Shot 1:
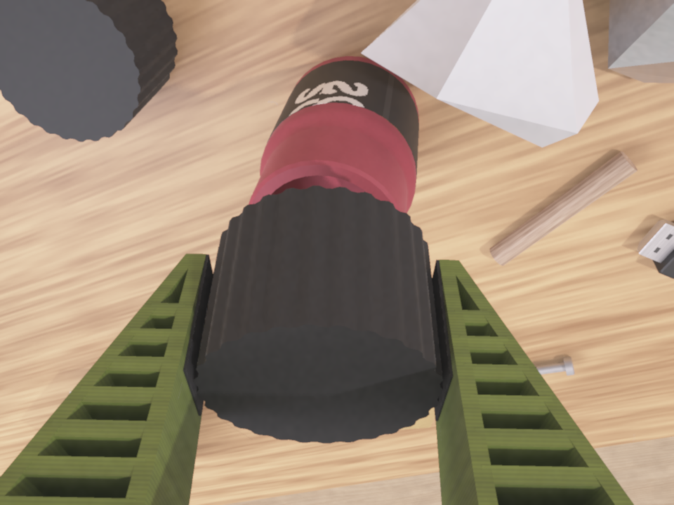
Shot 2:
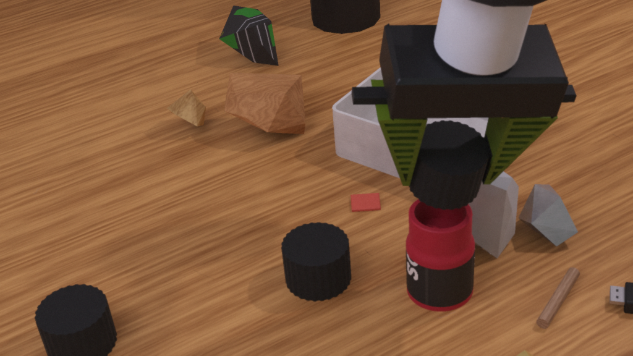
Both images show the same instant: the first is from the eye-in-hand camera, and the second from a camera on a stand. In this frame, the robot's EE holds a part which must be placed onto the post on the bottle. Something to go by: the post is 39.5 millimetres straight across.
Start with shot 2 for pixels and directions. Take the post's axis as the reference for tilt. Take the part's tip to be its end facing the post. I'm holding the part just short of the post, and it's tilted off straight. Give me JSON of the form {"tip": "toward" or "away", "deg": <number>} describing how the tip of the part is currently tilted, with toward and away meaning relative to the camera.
{"tip": "away", "deg": 11.3}

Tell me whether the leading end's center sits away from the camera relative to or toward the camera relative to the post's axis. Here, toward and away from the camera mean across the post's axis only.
Away

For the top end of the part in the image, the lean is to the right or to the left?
right

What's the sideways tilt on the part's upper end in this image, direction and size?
Right, 9.1°
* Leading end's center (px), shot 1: [323, 261]
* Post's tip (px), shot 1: [323, 233]
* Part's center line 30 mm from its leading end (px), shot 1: [319, 388]
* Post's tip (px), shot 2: [440, 211]
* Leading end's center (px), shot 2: [442, 181]
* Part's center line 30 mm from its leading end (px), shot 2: [451, 148]
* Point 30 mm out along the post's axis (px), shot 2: [440, 173]
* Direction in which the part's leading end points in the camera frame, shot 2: [-0.06, 0.66, 0.75]
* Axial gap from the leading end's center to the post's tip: 18.8 mm
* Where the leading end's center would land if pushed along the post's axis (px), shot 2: [442, 205]
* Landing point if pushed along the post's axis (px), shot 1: [335, 214]

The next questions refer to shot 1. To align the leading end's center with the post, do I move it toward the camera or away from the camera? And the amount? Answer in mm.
Away, 6.2 mm

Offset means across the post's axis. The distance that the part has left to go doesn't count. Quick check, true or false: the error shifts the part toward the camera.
True
